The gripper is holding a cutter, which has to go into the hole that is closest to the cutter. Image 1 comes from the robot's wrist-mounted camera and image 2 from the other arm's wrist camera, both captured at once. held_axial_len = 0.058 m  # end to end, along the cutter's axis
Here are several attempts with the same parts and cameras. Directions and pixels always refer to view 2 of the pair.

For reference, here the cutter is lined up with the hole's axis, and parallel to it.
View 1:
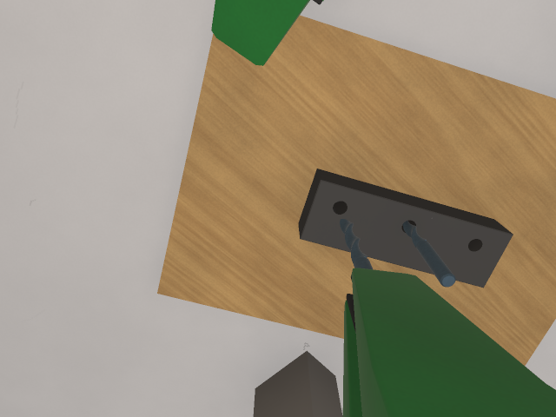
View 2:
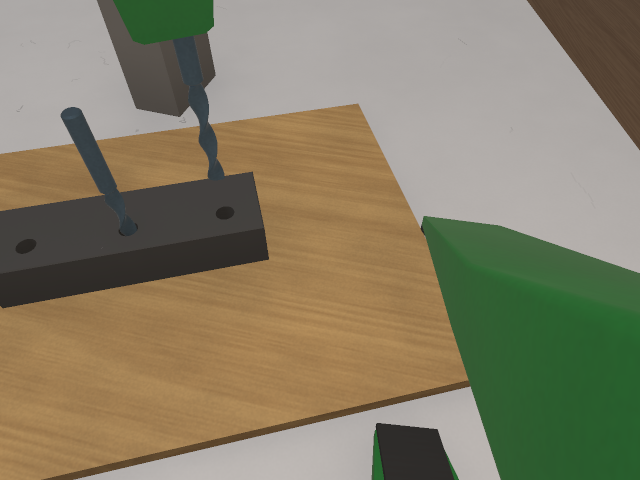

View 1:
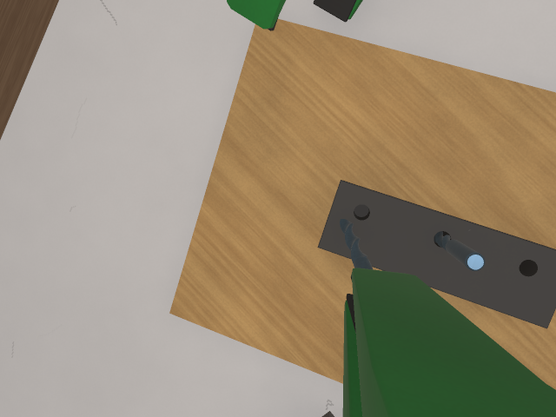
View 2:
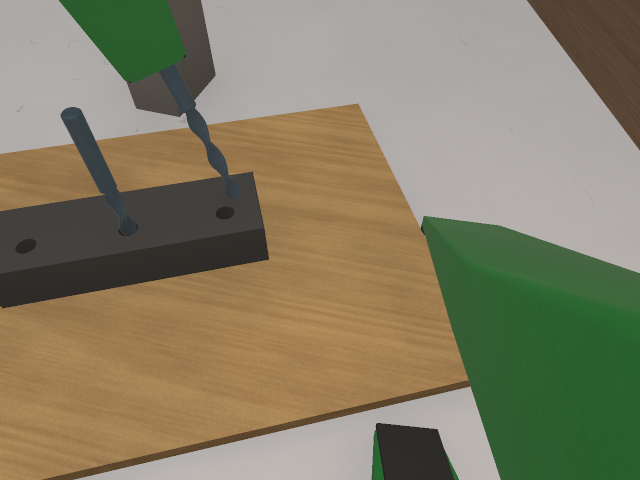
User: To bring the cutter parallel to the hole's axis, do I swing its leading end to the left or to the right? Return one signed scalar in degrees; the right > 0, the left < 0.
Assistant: -15
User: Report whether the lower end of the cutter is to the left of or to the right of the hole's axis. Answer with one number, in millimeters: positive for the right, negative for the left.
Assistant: 5
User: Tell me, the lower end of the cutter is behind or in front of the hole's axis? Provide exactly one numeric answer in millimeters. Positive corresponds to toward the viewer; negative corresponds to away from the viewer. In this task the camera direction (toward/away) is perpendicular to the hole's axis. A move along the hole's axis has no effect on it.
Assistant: -5
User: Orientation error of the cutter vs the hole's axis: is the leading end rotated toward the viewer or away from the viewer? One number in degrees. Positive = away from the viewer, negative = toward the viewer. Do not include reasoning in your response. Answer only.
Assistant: -15
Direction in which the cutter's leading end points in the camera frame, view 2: [0.32, 0.72, 0.61]

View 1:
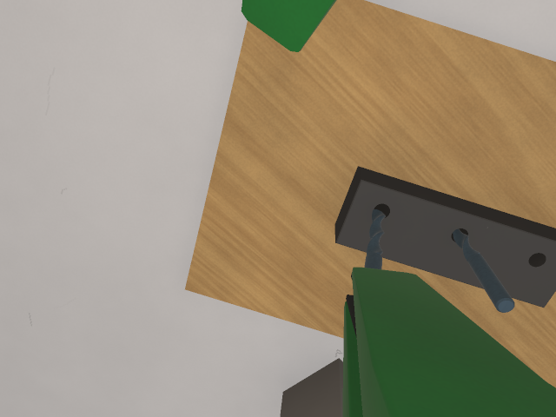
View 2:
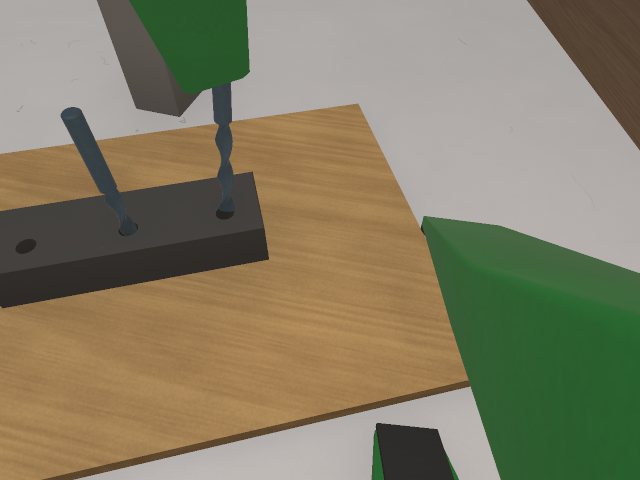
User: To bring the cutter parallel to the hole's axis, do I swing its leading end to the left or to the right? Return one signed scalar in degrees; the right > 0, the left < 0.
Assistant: 8
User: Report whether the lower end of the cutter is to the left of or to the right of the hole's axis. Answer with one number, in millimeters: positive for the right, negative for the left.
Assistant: 1
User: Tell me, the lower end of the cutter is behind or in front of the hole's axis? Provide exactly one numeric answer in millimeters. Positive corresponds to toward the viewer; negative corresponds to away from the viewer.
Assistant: -1
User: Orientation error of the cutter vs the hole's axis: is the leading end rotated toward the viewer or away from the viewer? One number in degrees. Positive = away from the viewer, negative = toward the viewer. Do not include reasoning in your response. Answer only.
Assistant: -5
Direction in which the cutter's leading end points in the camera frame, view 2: [-0.10, 0.72, 0.69]

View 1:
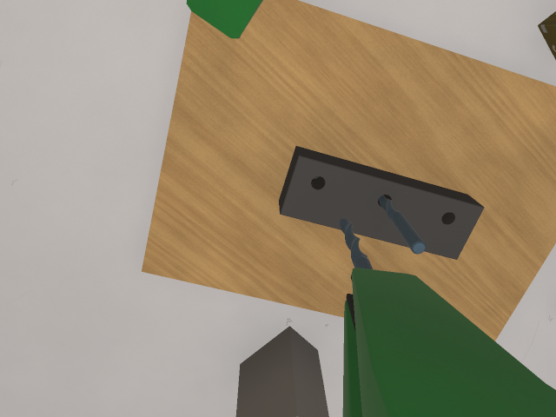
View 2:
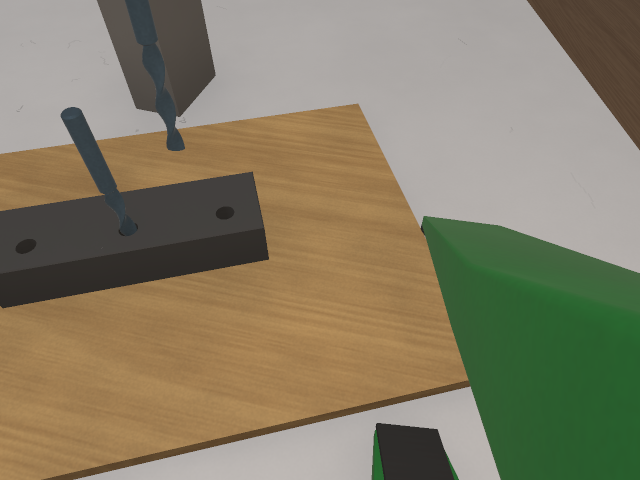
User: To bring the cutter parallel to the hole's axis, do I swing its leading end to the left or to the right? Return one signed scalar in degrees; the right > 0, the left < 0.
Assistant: 2
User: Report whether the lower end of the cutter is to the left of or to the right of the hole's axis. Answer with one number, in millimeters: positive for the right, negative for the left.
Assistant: -9
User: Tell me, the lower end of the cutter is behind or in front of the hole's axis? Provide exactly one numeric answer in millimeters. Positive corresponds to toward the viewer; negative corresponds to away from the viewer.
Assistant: -6
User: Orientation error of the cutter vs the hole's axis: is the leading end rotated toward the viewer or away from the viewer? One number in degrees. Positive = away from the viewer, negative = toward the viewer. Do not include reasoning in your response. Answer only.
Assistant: 1
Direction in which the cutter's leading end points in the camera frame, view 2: [-0.03, 0.63, 0.78]
